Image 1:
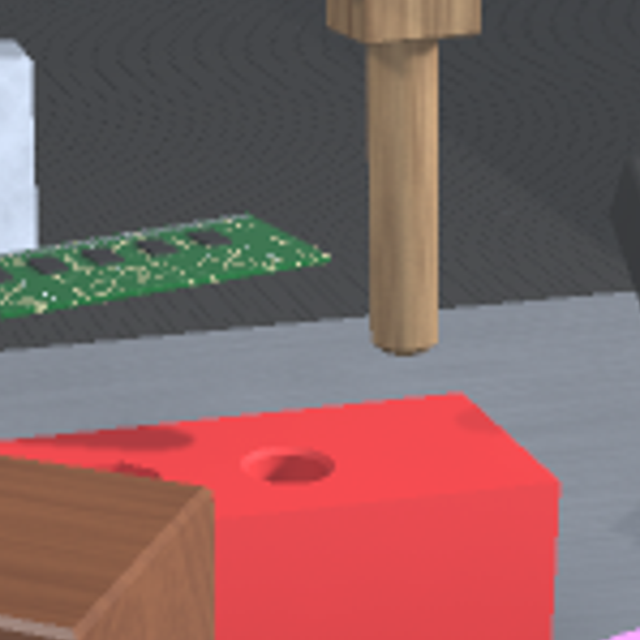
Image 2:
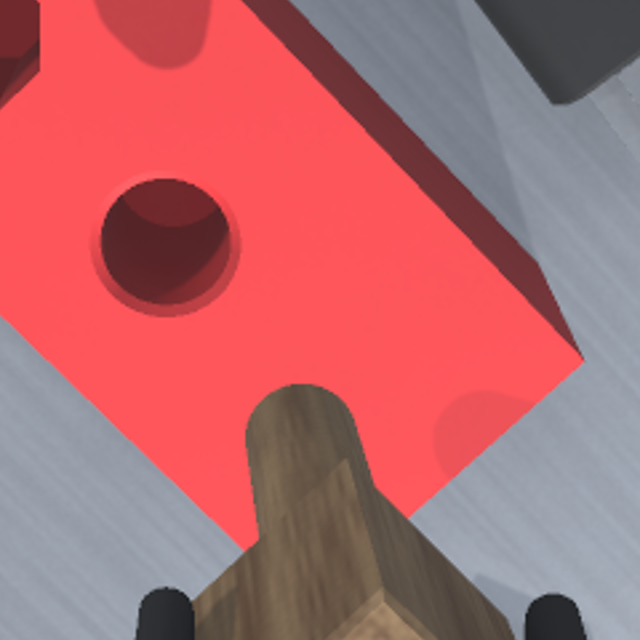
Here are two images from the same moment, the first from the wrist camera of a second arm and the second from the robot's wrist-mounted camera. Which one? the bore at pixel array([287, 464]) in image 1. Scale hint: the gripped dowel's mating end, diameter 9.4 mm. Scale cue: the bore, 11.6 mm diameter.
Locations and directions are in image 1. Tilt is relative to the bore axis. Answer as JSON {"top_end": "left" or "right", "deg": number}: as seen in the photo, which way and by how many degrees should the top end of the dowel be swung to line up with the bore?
{"top_end": "right", "deg": 1.9}

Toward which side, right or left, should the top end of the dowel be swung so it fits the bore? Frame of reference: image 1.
right

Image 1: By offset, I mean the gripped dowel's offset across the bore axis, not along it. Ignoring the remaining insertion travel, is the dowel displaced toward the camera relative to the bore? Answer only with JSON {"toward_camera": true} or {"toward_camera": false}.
{"toward_camera": false}

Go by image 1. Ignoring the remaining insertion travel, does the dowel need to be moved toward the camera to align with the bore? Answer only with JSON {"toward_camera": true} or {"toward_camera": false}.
{"toward_camera": true}

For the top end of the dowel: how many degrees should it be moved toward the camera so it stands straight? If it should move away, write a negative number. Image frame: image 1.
+2.9°

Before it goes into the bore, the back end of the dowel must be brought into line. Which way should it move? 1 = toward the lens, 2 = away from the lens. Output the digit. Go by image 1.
1

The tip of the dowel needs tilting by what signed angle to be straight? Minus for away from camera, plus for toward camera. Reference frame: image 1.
-2.9°

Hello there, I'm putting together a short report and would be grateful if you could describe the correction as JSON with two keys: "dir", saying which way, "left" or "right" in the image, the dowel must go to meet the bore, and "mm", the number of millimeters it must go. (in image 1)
{"dir": "left", "mm": 16.0}

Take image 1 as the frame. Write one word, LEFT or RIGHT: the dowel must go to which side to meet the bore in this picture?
LEFT

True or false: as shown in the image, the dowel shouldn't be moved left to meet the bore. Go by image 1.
False
